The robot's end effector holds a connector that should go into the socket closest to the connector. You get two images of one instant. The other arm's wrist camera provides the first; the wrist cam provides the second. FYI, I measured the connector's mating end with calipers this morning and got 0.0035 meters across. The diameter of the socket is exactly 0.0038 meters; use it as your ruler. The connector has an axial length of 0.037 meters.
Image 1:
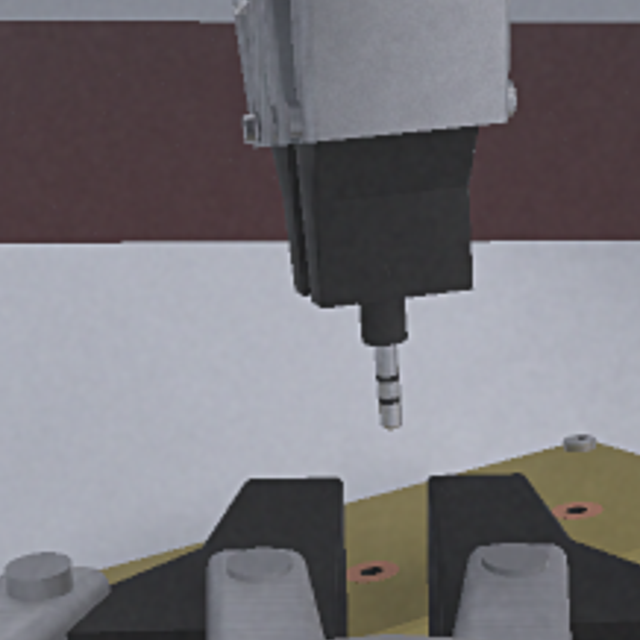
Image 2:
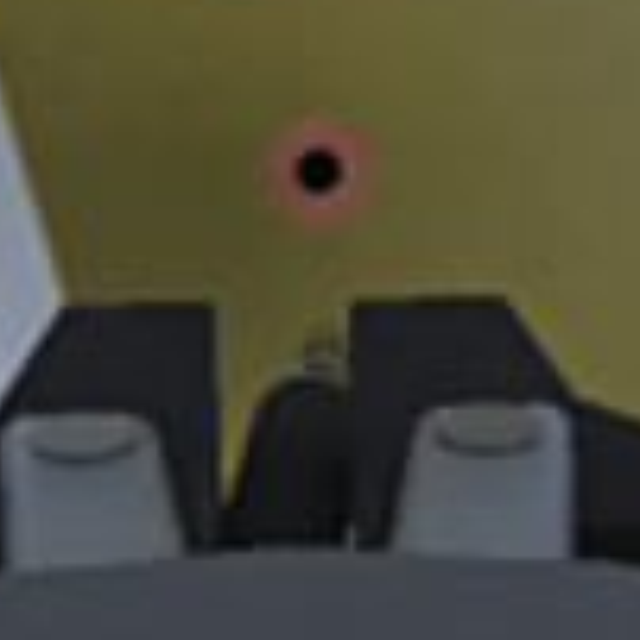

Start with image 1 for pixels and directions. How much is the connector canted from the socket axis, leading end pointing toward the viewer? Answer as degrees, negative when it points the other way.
-6

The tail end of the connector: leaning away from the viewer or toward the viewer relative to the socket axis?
toward

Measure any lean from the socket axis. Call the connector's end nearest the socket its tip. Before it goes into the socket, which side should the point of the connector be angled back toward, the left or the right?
It should be angled back toward the right.
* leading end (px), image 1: (391, 426)
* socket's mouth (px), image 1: (371, 571)
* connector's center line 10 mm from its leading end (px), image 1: (386, 365)
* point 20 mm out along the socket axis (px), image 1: (354, 449)
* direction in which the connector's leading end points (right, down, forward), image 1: [0.08, 0.95, 0.31]
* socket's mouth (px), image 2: (318, 170)
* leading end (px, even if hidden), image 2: (328, 344)
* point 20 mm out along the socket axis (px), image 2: (325, 245)
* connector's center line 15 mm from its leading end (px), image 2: (307, 434)
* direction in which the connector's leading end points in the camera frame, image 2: [0.12, -0.27, 0.95]
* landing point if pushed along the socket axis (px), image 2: (320, 247)
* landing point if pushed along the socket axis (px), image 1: (409, 563)
